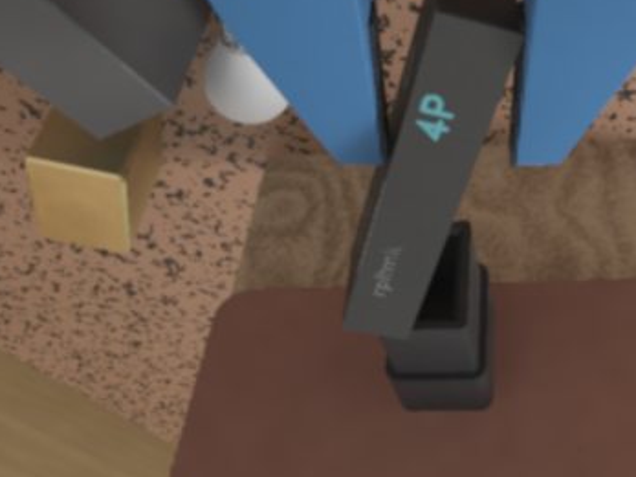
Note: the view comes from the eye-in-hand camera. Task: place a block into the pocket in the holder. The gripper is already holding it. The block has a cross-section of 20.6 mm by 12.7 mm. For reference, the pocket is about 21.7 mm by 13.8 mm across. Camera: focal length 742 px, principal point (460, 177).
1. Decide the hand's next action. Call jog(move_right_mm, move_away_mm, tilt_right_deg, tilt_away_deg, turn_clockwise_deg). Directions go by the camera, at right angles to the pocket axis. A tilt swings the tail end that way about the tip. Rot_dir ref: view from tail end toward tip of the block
jog(10.9, 10.4, -27, -5, 3)

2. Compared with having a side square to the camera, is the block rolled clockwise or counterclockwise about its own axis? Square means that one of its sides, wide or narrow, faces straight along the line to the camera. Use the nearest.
counterclockwise

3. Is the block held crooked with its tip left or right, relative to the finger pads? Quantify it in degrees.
left, 17 degrees

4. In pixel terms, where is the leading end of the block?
(377, 295)

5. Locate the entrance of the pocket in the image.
(424, 272)

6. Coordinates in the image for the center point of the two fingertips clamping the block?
(449, 154)

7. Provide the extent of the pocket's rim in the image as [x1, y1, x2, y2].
[389, 231, 457, 316]

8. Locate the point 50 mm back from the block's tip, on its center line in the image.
(446, 87)

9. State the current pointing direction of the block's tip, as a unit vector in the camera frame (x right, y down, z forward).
[-0.29, 0.76, 0.59]

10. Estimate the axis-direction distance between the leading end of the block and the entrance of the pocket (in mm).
14.3 mm

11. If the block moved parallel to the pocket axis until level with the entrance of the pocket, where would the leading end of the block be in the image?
(391, 328)

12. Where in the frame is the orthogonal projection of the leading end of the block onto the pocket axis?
(413, 237)
